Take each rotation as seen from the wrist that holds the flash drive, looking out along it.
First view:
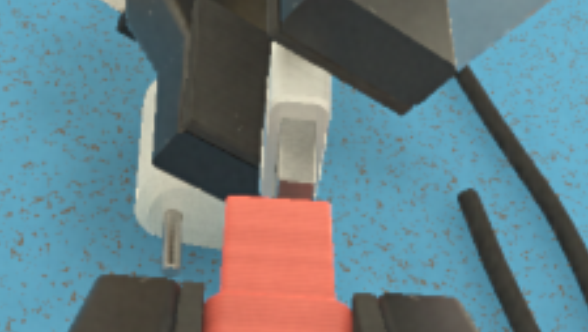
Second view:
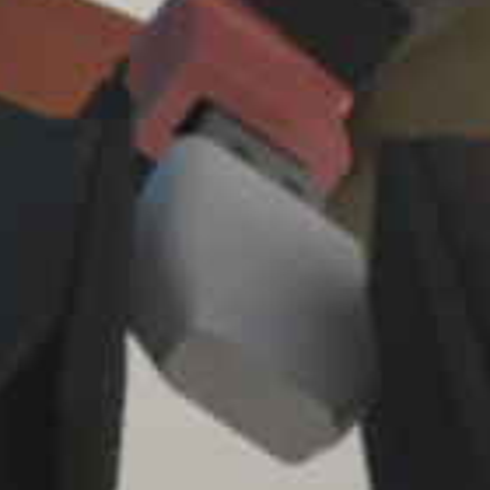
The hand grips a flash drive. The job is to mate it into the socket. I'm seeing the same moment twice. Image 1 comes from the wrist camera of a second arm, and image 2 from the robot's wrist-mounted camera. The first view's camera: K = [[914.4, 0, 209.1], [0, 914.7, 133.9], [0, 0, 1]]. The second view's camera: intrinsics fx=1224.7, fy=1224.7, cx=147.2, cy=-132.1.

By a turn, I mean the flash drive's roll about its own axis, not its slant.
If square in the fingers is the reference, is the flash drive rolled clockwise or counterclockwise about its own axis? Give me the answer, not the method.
clockwise
